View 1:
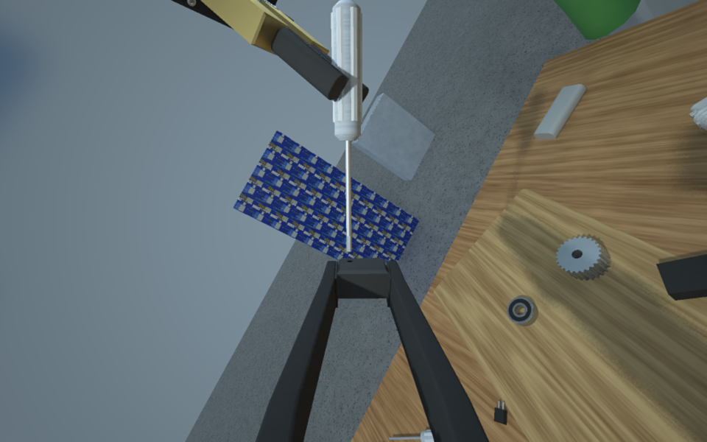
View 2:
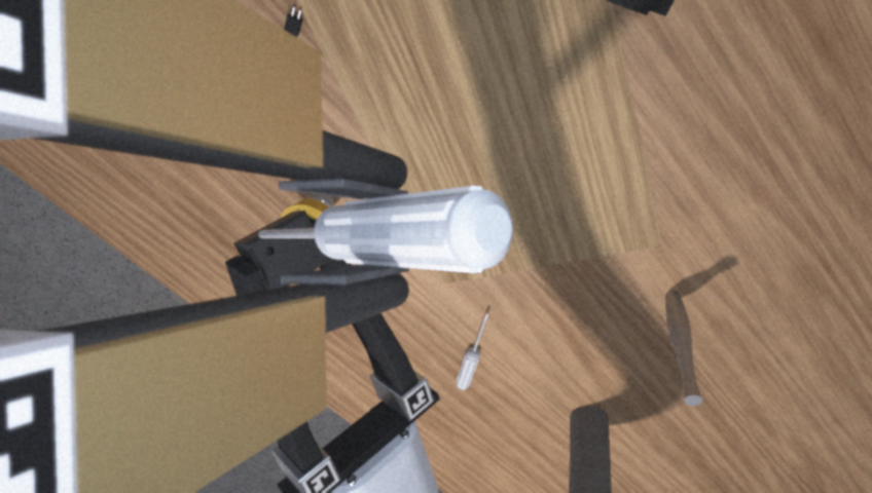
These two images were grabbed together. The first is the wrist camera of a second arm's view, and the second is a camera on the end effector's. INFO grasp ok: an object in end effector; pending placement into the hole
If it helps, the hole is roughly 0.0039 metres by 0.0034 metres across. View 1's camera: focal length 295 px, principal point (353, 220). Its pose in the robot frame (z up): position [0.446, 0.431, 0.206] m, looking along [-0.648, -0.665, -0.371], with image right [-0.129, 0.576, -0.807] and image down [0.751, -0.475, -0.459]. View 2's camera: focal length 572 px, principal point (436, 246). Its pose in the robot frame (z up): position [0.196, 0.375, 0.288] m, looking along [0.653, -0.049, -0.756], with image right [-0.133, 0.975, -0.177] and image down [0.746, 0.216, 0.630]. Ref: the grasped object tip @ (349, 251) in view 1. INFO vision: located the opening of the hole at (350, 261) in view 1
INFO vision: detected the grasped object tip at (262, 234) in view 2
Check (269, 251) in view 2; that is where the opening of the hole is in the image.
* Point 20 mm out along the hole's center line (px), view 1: (349, 228)
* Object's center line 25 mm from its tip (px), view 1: (348, 211)
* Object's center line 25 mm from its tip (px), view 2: (285, 233)
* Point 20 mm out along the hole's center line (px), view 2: (287, 251)
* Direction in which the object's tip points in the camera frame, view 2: [-0.56, -0.01, 0.83]
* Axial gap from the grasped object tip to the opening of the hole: 3.7 mm
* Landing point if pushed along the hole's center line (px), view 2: (259, 234)
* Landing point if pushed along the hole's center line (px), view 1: (349, 257)

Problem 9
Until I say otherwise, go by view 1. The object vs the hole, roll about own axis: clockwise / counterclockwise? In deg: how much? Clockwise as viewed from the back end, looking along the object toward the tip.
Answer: Unclear from this view: probably between 13° clockwise and 17° counterclockwise. A closer look or another angle would help.

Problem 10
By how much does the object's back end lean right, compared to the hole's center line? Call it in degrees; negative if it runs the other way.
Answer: 0

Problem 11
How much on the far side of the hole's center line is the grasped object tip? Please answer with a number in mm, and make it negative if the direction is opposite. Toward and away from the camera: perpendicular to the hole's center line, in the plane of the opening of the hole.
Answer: 7.7

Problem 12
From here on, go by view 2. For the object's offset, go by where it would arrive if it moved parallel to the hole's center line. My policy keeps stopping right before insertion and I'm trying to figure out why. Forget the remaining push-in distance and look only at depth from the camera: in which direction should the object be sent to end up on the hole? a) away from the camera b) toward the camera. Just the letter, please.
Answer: a

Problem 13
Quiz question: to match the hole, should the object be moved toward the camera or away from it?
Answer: Away from it
